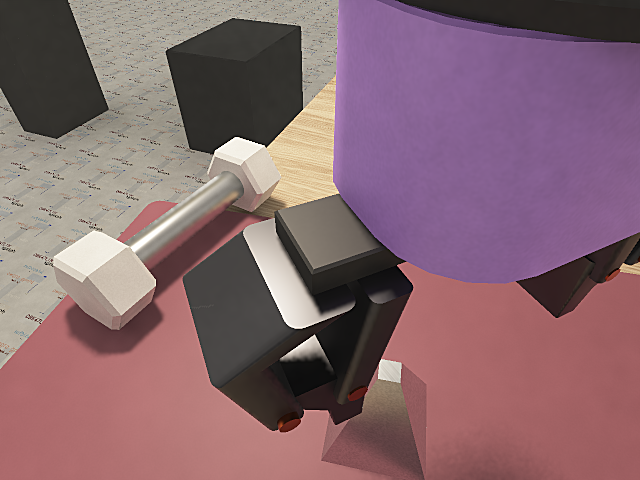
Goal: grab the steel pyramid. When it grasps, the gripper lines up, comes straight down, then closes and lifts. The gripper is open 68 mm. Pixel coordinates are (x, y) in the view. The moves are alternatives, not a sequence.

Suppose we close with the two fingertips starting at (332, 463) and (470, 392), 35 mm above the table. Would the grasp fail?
Yes.

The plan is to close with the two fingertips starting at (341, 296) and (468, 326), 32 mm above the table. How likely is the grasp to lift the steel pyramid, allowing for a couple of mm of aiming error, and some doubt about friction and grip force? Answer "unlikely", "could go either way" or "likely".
unlikely
